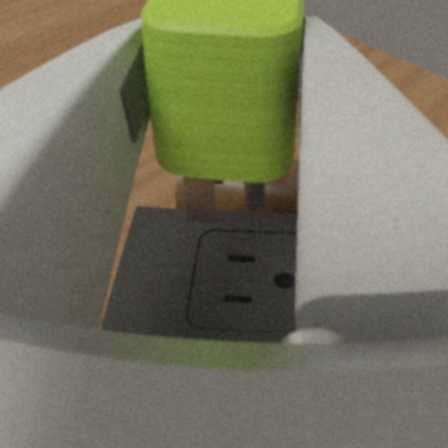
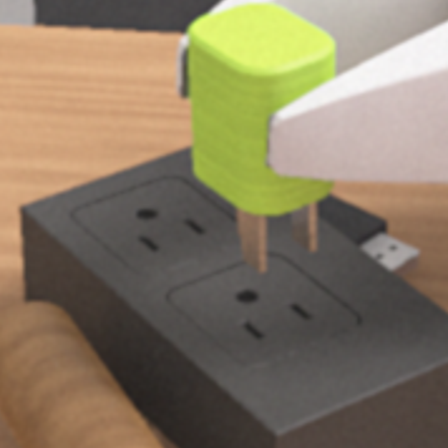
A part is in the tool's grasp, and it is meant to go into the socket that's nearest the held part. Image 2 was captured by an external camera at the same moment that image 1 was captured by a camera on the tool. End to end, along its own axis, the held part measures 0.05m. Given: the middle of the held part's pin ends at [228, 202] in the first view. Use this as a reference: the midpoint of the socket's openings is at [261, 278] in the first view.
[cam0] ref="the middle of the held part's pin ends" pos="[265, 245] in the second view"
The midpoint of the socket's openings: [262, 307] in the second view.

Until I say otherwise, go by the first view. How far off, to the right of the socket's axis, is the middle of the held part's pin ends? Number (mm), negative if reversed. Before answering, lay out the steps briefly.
Bottom at [228, 202], socket at [261, 278]
Gap along the axis ≈ 22.1 mm
Pushed straight in, it lands at [235, 262]
Its miss has a component of 24.4 px left
Scale that way ≈ 4.02 px/mm
Offset = 24.4 / 4.02 = 6.1 mm
=> -6.1
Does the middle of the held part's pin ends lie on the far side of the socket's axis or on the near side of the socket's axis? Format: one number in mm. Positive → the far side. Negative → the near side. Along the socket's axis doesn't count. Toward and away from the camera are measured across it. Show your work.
The first view: bottom at [228, 202], socket at [261, 278]
The second view: bottom at [265, 245], socket at [262, 307]
Let g be the gap along the axis, d the offset away from the first view's camera, and s the offset to the right in the first view
s ≈ -6.1 mm
In the first view it looks 17.6 mm out along the axis: 0.6 g + 0.8 d + 0.03 s = 17.6
In the second view it looks 13.1 mm out along the axis: 0.81 g - 0.41 d + 0.41 s = 13.1
Solving: g = 22.1 mm, d = 5.6 mm
=> 5.6
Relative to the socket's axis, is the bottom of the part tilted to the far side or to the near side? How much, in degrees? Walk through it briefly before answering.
Bottom at [228, 202]
30 mm back along its center line: [225, 92]
If it were straight, that would be at [219, 94]
The difference has a component of 1.4 px to the far side
At about 2.9 px/mm, that's 1.4 / 2.9 = 0.5 mm
Its top leans asin(0.5 / 30) = 1° that way, so its bottom points to the near side
=> 1° to the near side
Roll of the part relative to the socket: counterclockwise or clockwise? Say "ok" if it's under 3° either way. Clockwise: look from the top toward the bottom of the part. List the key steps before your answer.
Across its bottom, its midline runs from [193, 199] to [264, 205]
Matched to the socket, that would run from [193, 200] to [264, 205]
So it's rolled about 0°
=> ok
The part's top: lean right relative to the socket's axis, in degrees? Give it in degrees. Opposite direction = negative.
2
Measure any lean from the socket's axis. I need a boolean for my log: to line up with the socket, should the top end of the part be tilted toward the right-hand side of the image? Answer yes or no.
no
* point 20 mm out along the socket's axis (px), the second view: [264, 231]
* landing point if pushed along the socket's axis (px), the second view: [263, 330]
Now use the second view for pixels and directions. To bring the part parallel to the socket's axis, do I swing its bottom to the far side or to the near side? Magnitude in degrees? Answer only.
1° to the far side
